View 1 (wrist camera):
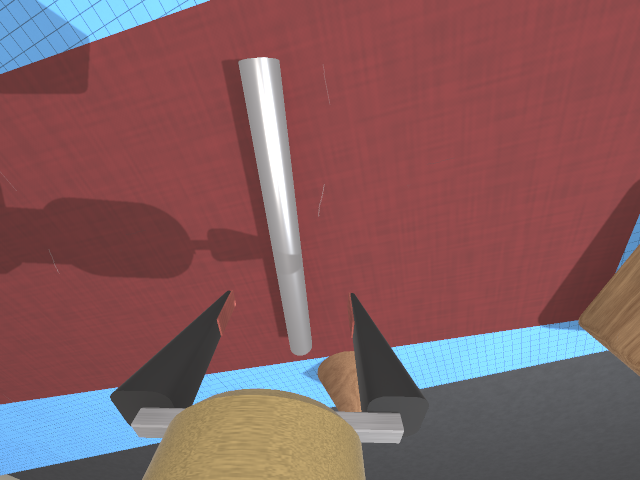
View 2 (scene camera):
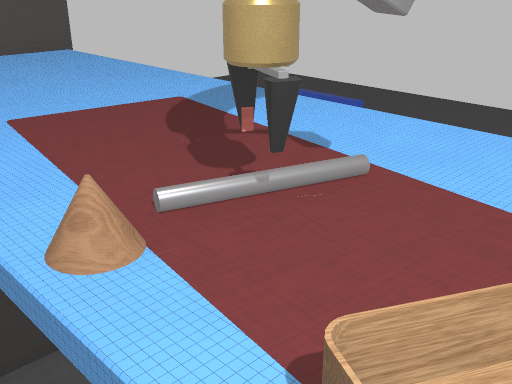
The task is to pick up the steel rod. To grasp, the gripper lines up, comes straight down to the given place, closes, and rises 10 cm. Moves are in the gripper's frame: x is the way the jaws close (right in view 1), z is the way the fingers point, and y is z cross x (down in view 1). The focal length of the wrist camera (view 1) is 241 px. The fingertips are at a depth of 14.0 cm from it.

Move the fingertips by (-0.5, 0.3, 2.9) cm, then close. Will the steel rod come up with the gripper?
No.

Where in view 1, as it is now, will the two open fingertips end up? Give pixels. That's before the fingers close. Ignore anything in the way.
(241, 271) and (336, 273)

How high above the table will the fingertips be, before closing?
2.3 cm

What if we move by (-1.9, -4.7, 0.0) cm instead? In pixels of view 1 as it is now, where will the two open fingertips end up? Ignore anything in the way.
(182, 222) and (316, 225)

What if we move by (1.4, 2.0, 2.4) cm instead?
(269, 296) and (363, 298)

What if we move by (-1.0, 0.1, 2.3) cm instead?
(231, 273) and (330, 275)

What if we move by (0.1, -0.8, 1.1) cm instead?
(240, 274) and (348, 277)

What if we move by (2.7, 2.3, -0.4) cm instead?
(282, 331) and (390, 333)

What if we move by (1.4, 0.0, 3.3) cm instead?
(269, 266) and (363, 267)
